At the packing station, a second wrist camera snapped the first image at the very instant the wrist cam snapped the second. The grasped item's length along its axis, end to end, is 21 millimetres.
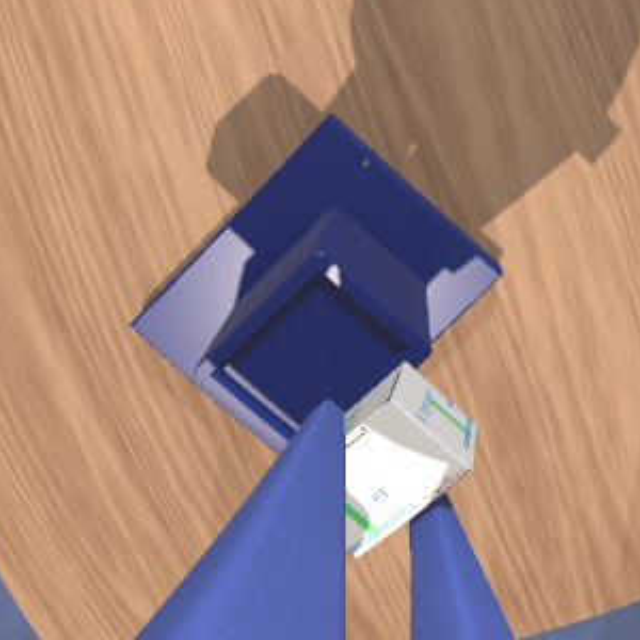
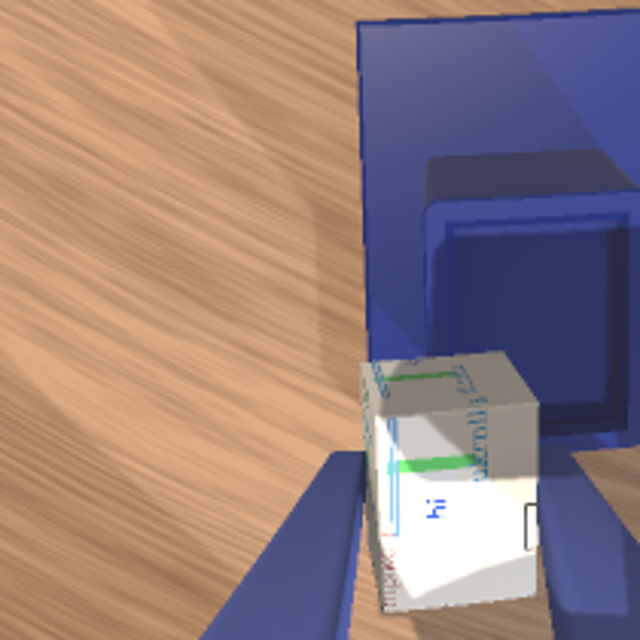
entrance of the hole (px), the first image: [309, 365]
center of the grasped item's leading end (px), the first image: [389, 437]
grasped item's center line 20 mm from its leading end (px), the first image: [373, 481]
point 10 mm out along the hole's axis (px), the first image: [304, 384]
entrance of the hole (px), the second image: [539, 330]
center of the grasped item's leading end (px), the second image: [434, 449]
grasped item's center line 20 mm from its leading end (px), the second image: [458, 510]
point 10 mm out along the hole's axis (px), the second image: [545, 350]
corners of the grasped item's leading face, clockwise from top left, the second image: [360, 362], [502, 350], [503, 527], [367, 540]
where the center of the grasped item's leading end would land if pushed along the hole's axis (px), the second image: [434, 388]
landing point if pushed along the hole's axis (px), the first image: [391, 385]
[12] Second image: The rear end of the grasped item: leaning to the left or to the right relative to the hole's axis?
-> right
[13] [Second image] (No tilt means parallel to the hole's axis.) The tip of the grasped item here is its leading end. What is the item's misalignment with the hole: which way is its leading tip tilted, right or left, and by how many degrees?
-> Left, 9 degrees
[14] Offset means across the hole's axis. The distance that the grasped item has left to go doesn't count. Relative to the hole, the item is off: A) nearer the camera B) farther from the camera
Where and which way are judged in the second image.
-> B
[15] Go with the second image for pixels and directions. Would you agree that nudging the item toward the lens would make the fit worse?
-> No
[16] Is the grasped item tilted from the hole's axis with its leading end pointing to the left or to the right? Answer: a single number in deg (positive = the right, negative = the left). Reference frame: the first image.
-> +8
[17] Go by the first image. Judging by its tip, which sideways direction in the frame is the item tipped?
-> Right
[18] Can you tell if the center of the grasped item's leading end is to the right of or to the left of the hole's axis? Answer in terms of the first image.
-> right
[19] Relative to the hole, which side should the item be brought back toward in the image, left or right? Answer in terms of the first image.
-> Left
